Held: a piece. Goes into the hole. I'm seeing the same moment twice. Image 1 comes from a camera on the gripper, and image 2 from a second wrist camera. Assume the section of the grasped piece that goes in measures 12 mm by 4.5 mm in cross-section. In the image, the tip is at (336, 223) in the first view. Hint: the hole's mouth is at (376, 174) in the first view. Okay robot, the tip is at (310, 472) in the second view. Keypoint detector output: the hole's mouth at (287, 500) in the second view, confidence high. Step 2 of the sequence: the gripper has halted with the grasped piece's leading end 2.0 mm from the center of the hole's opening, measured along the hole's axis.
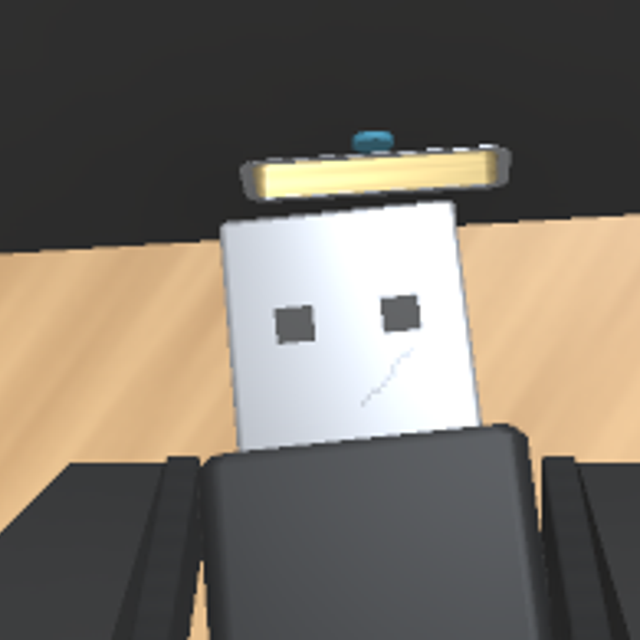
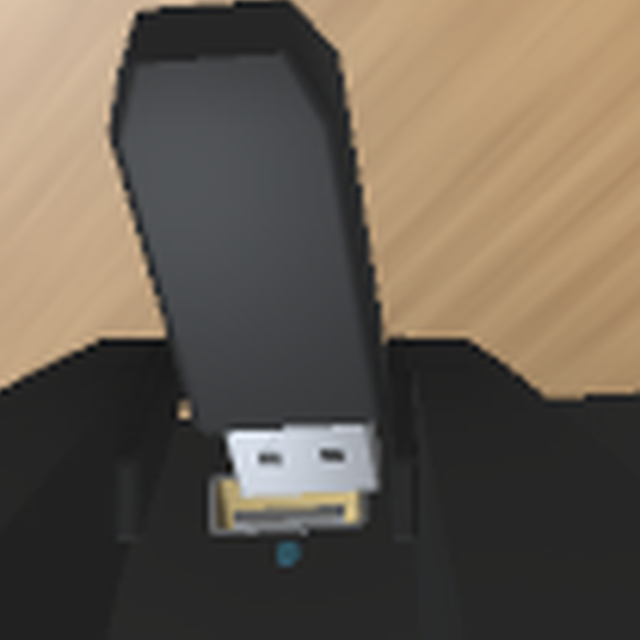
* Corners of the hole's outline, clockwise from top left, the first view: (250, 165), (498, 149), (497, 182), (258, 197)
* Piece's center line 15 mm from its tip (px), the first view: (367, 517)
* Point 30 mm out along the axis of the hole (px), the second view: (255, 282)
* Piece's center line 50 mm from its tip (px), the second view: (217, 55)
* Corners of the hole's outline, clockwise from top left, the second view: (216, 480), (358, 471), (360, 521), (215, 530)
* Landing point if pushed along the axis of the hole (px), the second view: (312, 485)
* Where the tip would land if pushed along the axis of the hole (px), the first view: (335, 185)
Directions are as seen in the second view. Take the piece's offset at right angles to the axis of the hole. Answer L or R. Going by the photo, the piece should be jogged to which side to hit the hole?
L
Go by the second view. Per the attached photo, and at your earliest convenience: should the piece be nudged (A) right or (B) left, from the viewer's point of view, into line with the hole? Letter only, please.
B
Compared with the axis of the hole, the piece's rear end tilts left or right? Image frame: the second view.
Left
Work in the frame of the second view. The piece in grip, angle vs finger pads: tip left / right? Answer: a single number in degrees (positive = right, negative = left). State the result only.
6
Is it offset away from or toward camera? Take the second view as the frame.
Away
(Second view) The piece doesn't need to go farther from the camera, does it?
No, it doesn't.
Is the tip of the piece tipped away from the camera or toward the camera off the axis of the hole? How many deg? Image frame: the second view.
Toward, 1 degree
